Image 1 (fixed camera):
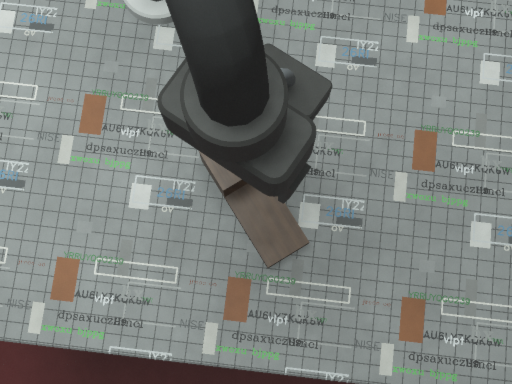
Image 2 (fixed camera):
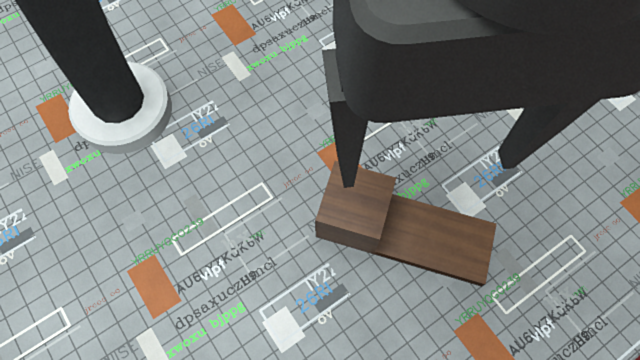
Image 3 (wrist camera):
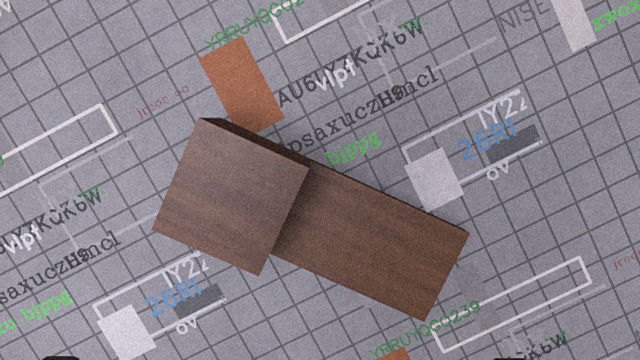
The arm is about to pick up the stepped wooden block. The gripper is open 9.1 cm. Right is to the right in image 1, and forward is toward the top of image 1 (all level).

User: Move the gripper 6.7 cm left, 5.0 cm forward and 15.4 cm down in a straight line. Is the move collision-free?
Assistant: No
